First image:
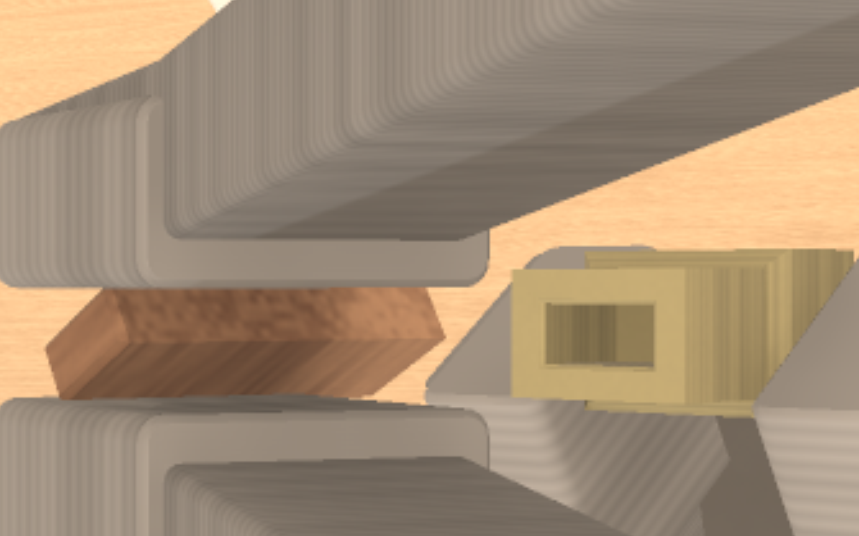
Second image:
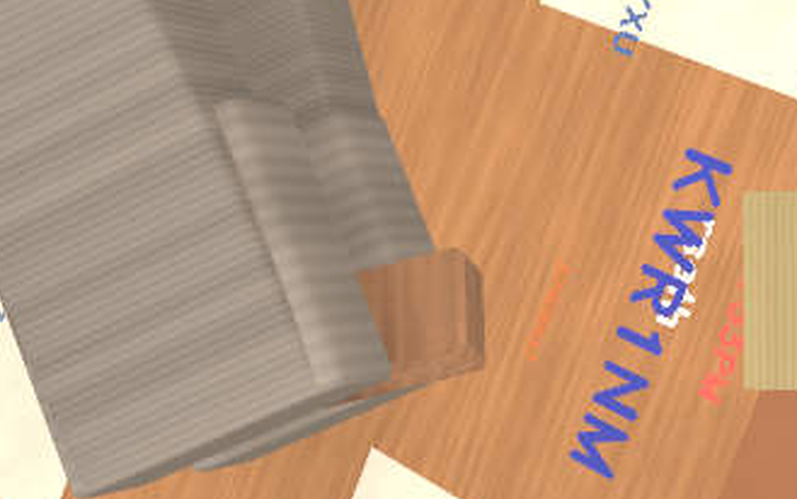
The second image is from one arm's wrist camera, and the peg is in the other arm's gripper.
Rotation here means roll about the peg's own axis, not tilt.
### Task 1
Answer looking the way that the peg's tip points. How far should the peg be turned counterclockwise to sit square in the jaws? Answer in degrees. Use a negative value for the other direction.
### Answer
-29
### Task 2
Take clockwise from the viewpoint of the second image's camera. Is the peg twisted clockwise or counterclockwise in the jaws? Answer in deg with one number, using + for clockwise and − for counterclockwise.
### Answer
29
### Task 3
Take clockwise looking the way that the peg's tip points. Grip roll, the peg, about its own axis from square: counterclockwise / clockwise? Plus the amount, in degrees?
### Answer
Counterclockwise, 29°
